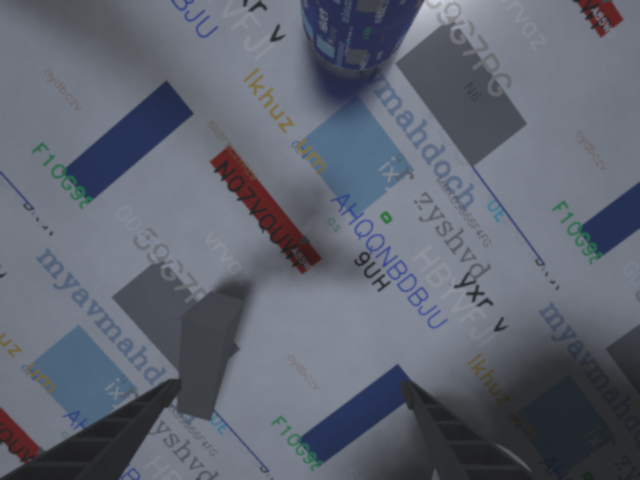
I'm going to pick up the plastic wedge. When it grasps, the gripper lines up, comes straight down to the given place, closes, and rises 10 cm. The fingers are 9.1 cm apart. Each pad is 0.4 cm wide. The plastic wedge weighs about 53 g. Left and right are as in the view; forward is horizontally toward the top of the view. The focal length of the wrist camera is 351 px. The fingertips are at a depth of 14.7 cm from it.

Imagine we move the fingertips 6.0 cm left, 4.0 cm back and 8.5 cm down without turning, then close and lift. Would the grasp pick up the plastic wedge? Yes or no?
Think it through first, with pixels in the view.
Open fingertips: (143, 374) and (280, 376)
Their height above the table: 0.9 cm
Way in: clear.
The fingers overlap it by 1.6 cm from their tips.
Width at the pads: 2.5 cm
Once gripped, the pads press on it about 10° from head-on.
Weight: about 53 g
Center of mass: (208, 349), 2.3 cm horizontally from the middle of where it's gripped
The pads can hold that.
Answer: Yes
